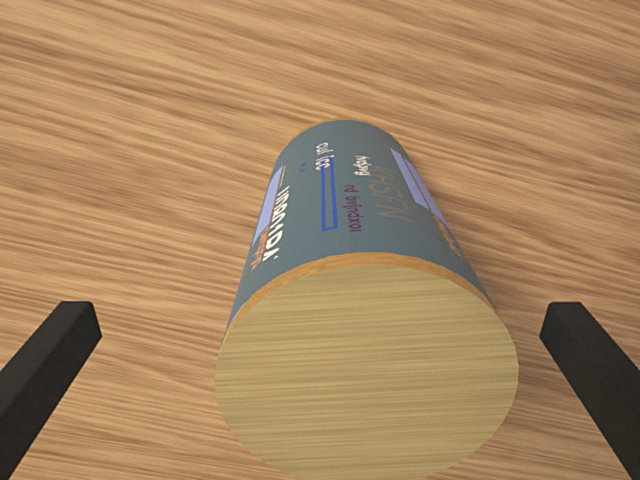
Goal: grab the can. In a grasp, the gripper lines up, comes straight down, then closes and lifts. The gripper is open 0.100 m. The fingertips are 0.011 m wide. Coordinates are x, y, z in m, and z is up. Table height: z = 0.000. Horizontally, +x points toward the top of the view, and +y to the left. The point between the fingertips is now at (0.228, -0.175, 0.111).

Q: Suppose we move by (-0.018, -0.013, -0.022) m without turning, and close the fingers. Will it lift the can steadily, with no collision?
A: Yes

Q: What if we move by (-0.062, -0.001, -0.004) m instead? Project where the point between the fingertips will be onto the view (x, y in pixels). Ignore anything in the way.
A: (325, 476)

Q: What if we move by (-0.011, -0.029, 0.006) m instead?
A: (449, 372)
